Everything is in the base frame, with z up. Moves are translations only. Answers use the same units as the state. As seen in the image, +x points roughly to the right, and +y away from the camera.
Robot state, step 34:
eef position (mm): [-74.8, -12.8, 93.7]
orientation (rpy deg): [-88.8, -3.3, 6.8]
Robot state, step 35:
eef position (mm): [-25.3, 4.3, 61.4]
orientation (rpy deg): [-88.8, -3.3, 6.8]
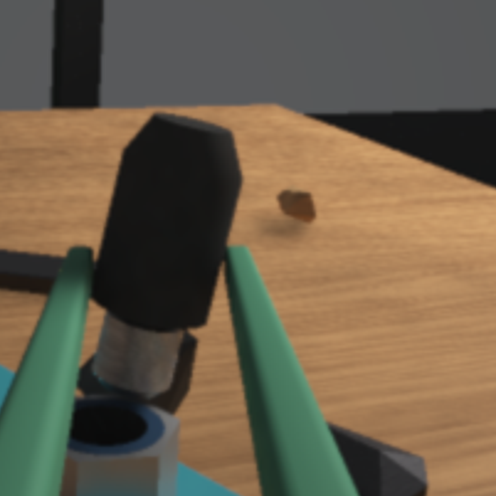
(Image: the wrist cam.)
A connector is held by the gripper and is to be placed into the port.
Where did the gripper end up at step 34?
[-74.8, -12.8, 93.7]
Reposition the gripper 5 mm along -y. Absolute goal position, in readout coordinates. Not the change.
[-25.3, -0.7, 61.4]
